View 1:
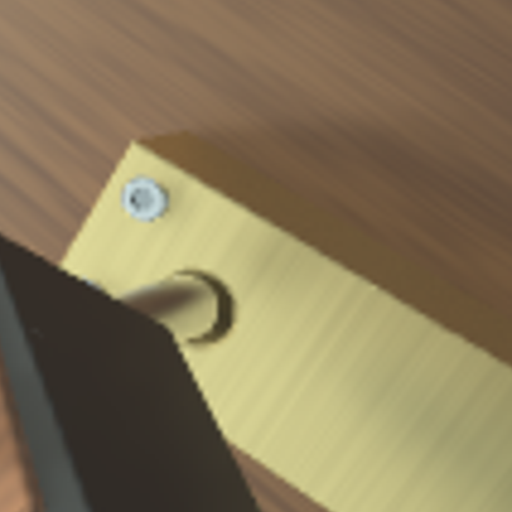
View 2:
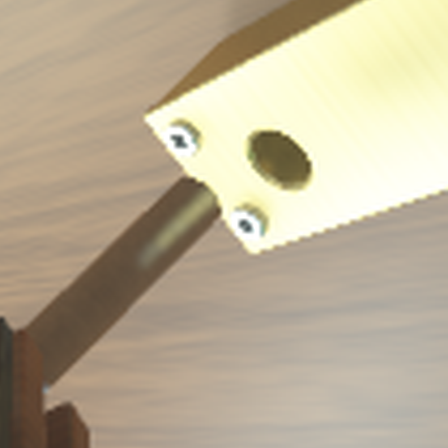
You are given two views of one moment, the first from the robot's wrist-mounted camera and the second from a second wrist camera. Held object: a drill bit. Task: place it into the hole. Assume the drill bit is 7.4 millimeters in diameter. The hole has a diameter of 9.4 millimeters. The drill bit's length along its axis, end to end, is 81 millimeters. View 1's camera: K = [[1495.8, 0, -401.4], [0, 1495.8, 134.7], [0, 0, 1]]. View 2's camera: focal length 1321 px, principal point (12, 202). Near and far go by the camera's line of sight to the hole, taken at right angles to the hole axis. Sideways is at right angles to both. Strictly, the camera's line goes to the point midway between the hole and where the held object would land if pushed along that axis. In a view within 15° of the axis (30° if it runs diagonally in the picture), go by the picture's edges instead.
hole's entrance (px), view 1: (195, 309)
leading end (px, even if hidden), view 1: (188, 305)
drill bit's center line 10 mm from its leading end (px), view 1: (157, 315)
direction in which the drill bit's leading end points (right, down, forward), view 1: [0.65, -0.03, 0.76]
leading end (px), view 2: (201, 196)
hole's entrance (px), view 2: (278, 160)
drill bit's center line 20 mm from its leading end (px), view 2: (107, 289)
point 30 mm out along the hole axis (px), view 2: (156, 294)
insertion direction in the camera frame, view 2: [0.62, -0.59, 0.52]
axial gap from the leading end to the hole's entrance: 16.1 mm
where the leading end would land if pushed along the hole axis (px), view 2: (265, 128)
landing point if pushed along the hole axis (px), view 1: (229, 286)

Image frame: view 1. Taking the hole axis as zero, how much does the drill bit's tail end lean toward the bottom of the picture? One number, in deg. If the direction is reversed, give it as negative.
-2

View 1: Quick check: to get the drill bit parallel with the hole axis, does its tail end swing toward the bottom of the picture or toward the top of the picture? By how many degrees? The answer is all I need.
2° down

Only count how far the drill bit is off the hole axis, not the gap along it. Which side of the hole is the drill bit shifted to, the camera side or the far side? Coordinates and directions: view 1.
The camera side, 5.4 mm.

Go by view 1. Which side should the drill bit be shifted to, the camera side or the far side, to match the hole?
The far side, 5.4 mm.

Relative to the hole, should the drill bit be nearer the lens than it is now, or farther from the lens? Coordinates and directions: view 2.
Farther
